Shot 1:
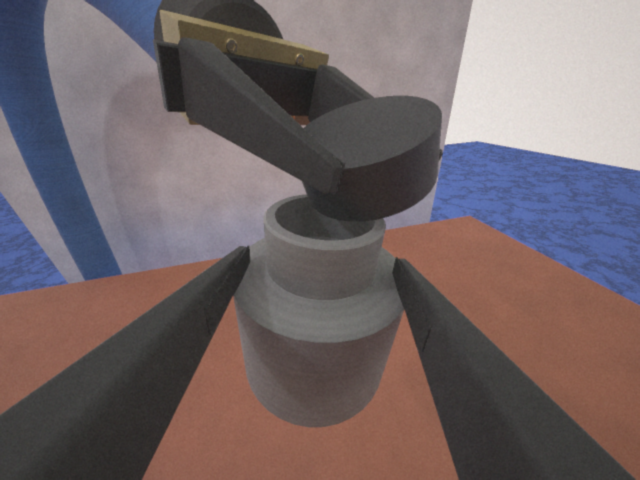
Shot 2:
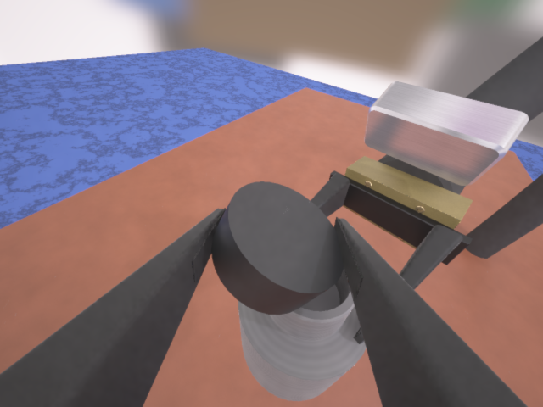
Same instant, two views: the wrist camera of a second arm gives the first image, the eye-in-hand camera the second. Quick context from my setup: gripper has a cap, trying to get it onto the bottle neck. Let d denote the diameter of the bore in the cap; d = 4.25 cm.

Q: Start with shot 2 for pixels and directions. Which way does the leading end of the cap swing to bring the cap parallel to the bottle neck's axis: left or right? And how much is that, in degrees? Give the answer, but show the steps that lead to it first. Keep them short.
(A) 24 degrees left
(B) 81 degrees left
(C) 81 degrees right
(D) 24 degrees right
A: Leading end at (267, 254)
10 mm back along its center line: (278, 241)
If it were straight, that would be at (268, 238)
The difference has a component of 10.4 px right
At about 2.57 px/mm, that's 10.4 / 2.57 = 4.0 mm
Its back end leans asin(4.0 / 10) = 24° that way, so its leading end points left
Answer: D
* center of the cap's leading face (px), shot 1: (367, 178)
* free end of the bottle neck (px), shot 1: (325, 214)
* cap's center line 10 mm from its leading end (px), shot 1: (364, 153)
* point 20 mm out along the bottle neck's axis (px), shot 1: (329, 154)
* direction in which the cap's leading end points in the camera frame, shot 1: [0.27, 0.67, 0.69]
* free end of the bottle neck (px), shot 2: (311, 271)
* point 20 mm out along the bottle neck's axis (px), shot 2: (321, 242)
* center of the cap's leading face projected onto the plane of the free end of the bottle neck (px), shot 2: (266, 267)
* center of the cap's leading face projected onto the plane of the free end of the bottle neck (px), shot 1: (364, 202)
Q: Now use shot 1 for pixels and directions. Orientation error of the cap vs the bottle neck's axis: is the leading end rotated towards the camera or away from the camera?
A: away
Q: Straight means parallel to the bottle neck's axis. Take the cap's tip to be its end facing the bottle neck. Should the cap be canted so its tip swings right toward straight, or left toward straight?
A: Left
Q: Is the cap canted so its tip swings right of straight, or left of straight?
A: Right
